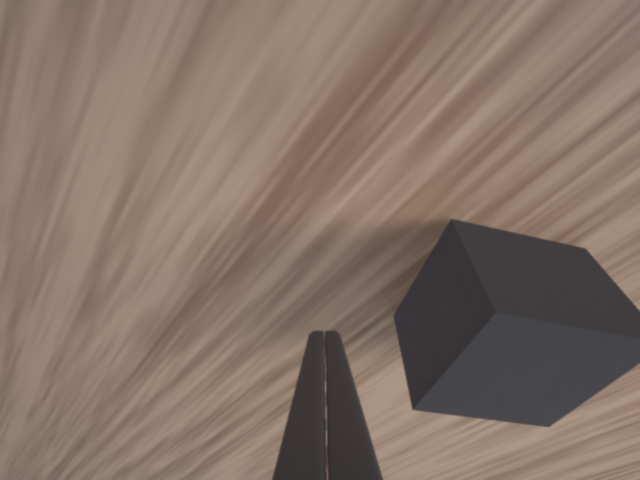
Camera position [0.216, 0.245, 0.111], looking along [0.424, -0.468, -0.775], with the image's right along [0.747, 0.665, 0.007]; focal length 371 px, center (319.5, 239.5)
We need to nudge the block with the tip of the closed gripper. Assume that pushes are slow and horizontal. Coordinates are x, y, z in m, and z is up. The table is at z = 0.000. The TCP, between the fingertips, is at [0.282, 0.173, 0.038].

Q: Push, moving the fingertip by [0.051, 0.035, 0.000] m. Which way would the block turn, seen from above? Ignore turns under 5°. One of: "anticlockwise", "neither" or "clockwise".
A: clockwise
